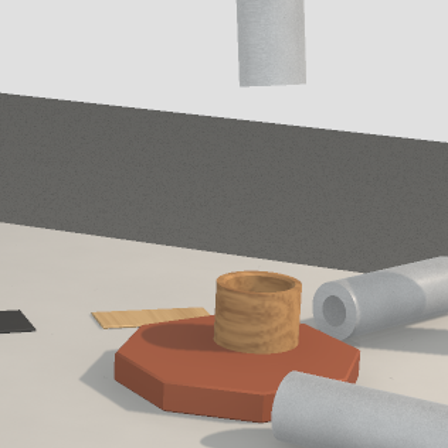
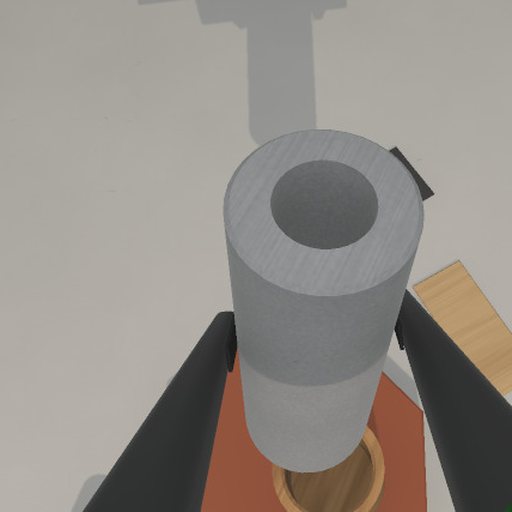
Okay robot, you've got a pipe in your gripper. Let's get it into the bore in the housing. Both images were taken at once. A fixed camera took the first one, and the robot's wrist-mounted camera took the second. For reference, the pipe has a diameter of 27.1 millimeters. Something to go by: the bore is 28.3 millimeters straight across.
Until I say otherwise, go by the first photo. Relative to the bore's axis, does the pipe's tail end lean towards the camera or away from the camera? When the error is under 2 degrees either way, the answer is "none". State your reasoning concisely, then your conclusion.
If it were straight, the pipe would be seen about 81° from end-on
It's seen about 89° from end-on
Its tail end leans 89 - 81 = 8° away from the camera, so its tip points towards the camera
Answer: away
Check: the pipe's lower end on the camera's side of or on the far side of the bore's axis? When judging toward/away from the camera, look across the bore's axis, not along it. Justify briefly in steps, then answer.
Tip at [272, 85], bore at [259, 282]
Gap along the axis ≈ 82.6 mm
Pushed straight in, it lands at [261, 281]
Its miss has a component of 0.7 px away from the camera
Scale that way ≈ 0.65 px/mm
Offset = 0.7 / 0.65 = 1.1 mm
Answer: far side
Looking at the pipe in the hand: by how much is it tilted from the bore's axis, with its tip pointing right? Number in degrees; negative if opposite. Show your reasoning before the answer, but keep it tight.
Tip at [272, 85]
30 mm back along its center line: [270, 9]
If it were straight, that would be at [277, 9]
The difference has a component of 6.9 px left
At about 2.51 px/mm, that's 6.9 / 2.51 = 2.7 mm
Its tail end leans asin(2.7 / 30) = 5° that way, so its tip points right
Answer: +5
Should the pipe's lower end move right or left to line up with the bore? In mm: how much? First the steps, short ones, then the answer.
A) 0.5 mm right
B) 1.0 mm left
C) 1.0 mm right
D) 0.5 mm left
Tip at [272, 85], bore at [259, 282]
Gap along the axis ≈ 82.6 mm
Pushed straight in, it lands at [261, 281]
Its miss has a component of 2.3 px right
Scale that way ≈ 2.39 px/mm
Offset = 2.3 / 2.39 = 1.0 mm
Answer: B
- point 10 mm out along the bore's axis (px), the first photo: [260, 259]
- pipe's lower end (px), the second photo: [306, 409]
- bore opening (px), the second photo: [328, 467]
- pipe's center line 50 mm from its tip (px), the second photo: [315, 305]
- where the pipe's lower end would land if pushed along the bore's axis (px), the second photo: [331, 469]
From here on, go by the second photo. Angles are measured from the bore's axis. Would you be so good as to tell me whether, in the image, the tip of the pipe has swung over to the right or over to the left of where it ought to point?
It has swung 7° over to the left.
